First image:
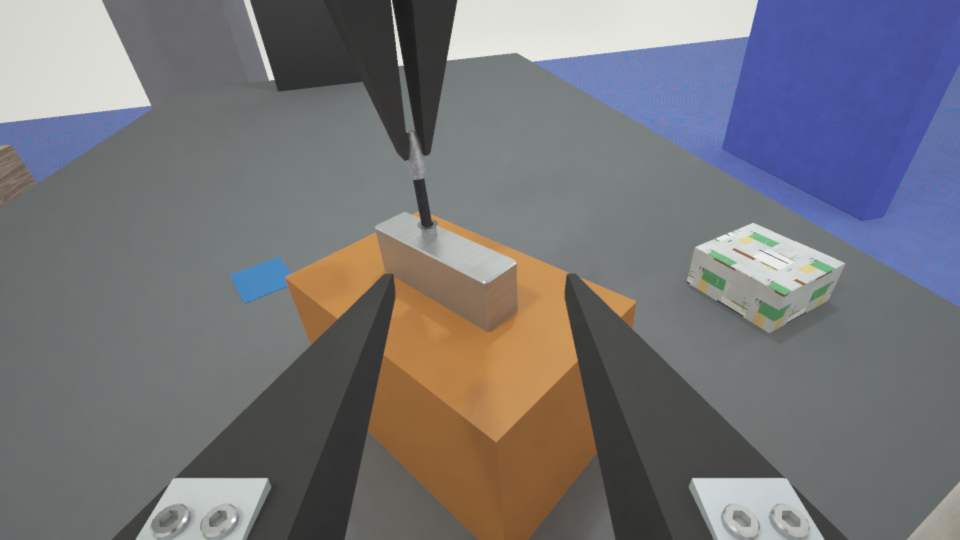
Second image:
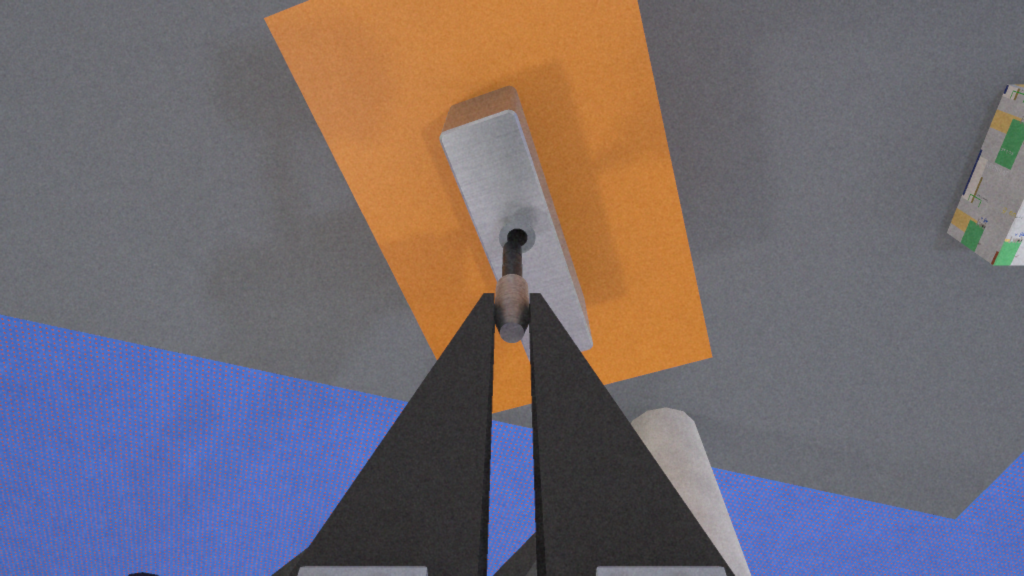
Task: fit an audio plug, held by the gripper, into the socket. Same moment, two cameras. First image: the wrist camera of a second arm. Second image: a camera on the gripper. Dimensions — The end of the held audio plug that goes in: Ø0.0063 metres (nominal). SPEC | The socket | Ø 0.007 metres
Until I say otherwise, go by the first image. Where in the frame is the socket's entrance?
[427, 224]

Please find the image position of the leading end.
[427, 225]

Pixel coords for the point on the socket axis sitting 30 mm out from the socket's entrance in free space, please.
[420, 176]

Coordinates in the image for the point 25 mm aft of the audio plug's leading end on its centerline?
[419, 185]

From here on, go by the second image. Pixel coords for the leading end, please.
[512, 248]

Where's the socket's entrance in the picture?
[517, 237]

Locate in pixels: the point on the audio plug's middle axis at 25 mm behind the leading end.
[512, 281]

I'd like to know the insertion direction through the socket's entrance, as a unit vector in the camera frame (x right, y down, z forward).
[0.00, -0.51, 0.86]

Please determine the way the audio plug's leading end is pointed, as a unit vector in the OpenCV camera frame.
[0.00, -0.45, 0.89]

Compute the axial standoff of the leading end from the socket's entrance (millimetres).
1.1

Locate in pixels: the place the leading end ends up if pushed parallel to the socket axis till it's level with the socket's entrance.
[512, 246]

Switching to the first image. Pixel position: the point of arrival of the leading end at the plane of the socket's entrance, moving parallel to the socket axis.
[427, 227]

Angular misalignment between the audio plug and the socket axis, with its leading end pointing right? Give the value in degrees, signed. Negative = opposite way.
+1

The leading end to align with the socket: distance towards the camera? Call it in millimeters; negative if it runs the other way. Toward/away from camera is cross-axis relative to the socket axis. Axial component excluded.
-3.7

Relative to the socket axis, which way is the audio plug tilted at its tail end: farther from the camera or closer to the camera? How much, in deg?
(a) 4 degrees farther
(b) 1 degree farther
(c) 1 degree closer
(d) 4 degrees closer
a

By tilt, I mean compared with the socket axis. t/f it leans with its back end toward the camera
false

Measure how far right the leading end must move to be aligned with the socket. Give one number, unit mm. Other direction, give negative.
+0.5

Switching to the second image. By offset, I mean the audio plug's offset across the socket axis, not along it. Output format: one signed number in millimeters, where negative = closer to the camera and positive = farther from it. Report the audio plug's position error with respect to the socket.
3.4

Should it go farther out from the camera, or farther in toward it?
Farther in toward the camera, 3.4 mm.
